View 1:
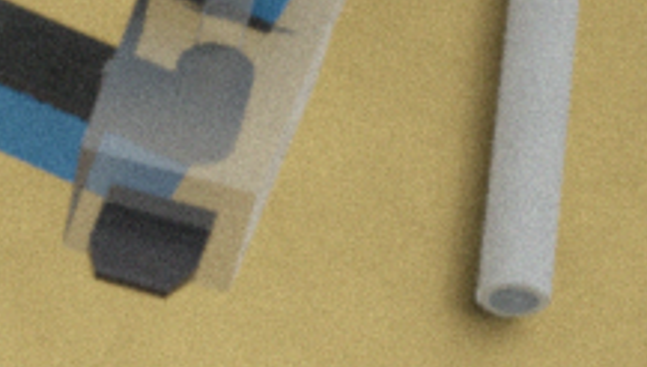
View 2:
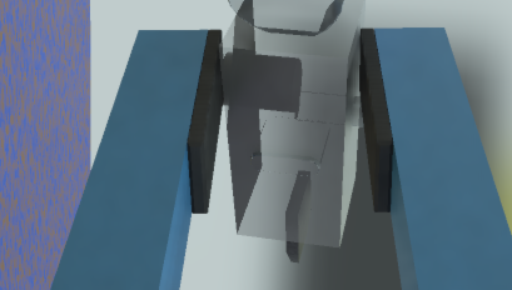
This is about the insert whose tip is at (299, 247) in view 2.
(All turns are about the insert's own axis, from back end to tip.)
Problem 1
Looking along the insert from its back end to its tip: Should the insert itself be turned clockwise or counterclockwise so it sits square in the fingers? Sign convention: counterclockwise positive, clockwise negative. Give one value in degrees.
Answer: 11
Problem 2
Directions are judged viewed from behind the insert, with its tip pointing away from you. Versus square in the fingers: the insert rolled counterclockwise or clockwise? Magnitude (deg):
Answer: Clockwise, 11°
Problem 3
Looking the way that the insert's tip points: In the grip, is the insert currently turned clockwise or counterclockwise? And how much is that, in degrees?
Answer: Clockwise, 11°
